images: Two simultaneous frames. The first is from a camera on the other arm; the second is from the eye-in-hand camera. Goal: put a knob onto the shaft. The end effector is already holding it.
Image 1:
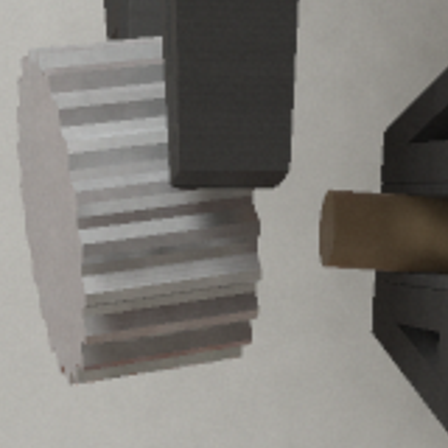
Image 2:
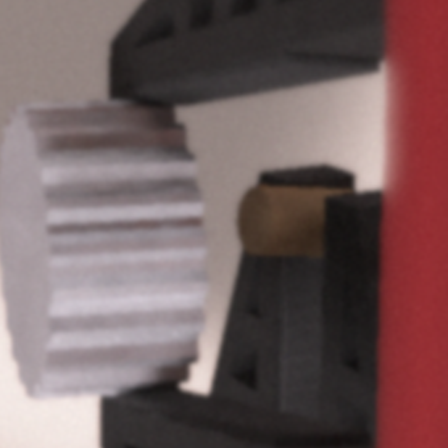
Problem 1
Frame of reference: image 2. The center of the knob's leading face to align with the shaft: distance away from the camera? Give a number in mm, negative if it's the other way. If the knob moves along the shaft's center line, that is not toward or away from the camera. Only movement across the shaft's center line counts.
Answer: 1.5
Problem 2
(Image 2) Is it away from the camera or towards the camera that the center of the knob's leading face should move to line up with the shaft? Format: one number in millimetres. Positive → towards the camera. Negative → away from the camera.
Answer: -1.5
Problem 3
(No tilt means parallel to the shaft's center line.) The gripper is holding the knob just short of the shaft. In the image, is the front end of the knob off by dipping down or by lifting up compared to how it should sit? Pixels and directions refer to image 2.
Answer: up
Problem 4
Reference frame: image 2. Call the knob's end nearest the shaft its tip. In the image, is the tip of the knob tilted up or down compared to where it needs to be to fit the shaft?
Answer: up
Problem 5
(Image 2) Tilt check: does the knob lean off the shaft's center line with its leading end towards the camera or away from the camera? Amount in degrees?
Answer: 12 degrees towards
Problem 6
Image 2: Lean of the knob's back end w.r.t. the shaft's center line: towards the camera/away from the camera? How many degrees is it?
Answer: 12 degrees away
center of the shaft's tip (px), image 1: (326, 228)
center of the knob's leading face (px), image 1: (210, 196)
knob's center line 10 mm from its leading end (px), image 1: (93, 211)
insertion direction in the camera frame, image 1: [0.98, 0.07, 0.20]
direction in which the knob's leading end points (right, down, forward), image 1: [0.94, -0.12, 0.33]
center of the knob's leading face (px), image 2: (165, 243)
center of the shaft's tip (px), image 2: (254, 220)
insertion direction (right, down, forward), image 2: [0.92, 0.03, 0.39]
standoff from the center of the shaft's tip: 10.6 mm
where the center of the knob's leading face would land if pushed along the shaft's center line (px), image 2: (261, 246)
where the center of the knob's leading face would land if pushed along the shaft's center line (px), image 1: (333, 205)
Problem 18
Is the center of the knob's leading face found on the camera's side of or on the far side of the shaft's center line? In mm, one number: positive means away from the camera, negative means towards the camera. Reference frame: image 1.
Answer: -2.2
